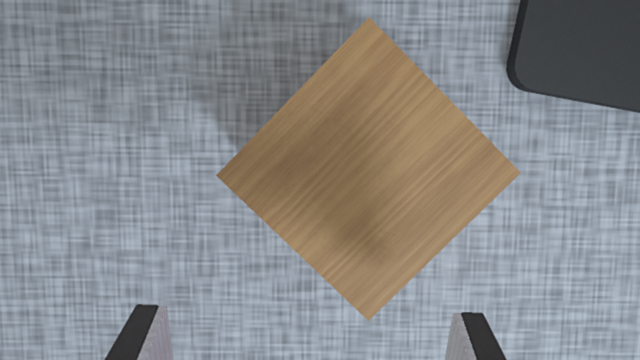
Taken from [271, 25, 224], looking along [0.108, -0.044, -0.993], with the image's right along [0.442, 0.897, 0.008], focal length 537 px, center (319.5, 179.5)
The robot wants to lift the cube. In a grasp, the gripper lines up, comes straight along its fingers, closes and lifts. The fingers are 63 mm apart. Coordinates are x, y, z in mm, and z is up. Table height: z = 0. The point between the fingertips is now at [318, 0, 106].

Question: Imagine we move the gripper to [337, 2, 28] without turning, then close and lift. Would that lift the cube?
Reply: No
